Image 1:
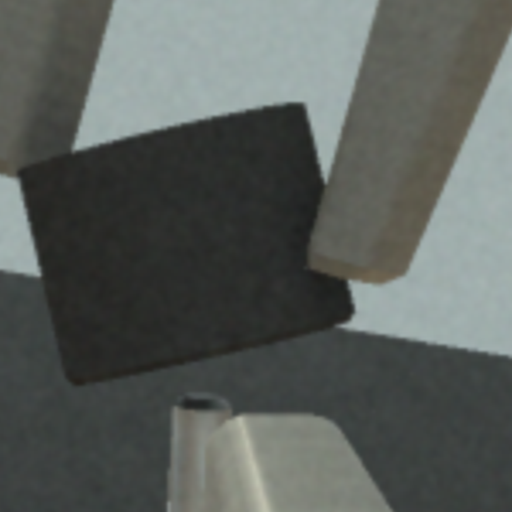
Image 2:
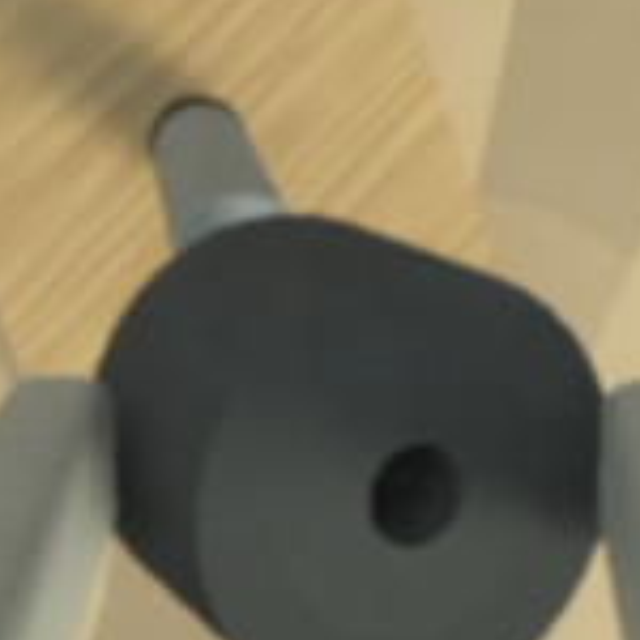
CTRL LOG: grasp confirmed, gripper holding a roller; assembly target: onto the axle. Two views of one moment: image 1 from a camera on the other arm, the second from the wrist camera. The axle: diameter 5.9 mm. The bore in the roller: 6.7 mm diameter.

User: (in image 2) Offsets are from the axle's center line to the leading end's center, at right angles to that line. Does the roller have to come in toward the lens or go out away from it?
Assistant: out
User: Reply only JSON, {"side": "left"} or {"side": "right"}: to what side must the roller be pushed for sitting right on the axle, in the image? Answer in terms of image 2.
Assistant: {"side": "right"}
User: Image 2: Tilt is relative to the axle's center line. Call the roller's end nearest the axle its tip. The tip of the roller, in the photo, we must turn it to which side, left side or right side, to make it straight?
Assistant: right
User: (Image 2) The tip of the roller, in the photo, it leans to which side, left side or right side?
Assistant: left
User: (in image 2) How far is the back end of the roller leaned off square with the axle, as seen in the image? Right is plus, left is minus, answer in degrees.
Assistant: 17.6°
